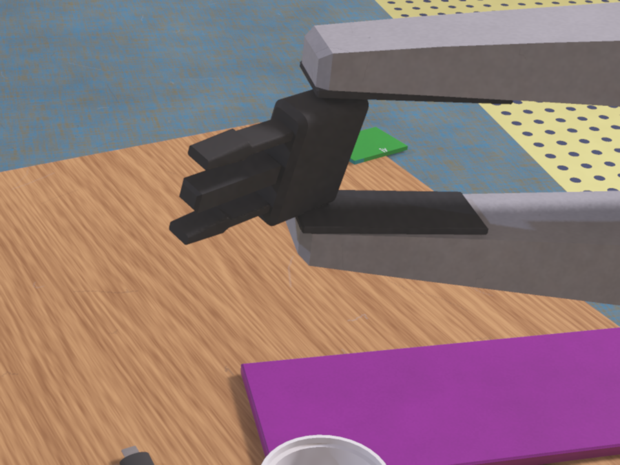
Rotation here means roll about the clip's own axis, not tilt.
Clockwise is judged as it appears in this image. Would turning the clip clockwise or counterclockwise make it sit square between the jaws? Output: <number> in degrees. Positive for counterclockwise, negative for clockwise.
+16

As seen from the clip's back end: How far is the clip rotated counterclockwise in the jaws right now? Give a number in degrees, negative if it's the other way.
+16

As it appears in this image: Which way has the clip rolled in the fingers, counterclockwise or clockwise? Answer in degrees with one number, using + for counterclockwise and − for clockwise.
-16
